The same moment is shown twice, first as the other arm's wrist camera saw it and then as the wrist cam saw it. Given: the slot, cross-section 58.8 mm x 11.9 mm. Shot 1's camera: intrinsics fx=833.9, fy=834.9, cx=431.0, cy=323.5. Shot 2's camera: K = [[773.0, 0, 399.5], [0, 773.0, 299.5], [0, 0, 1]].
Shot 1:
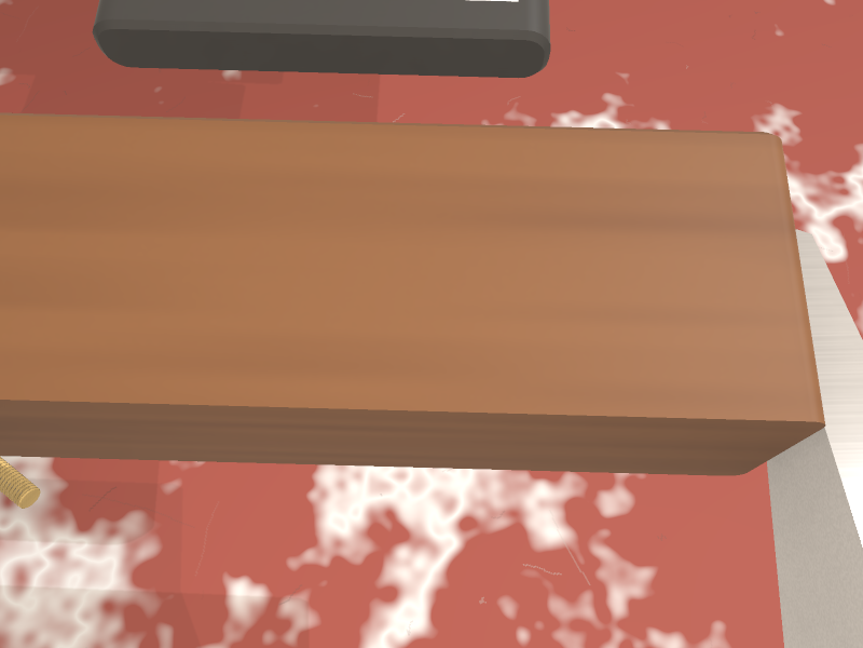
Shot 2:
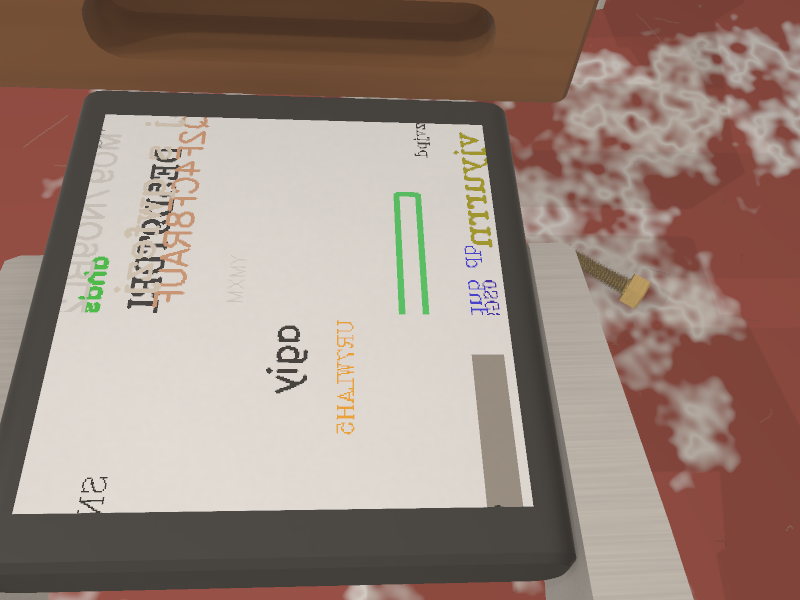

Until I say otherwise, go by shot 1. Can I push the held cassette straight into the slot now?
Yes. It's lined up and straight, so slide it straight in.

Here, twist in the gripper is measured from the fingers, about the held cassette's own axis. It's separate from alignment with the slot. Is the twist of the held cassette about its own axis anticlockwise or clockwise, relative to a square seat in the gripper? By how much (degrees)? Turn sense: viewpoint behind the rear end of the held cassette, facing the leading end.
clockwise, 4°
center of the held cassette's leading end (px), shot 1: (322, 54)
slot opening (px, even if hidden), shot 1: (321, 169)
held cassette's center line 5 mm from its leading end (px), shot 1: (325, 21)
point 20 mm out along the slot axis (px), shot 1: (334, 29)
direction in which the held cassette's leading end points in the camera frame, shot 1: [-0.03, 0.93, -0.37]
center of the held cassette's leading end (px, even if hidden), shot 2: (300, 116)
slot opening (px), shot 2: (294, 31)
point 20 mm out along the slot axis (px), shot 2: (289, 131)
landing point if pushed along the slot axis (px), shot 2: (303, 34)
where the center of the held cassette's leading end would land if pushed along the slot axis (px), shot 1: (311, 171)

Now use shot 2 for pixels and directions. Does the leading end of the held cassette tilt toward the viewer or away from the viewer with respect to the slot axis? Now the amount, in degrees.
0°
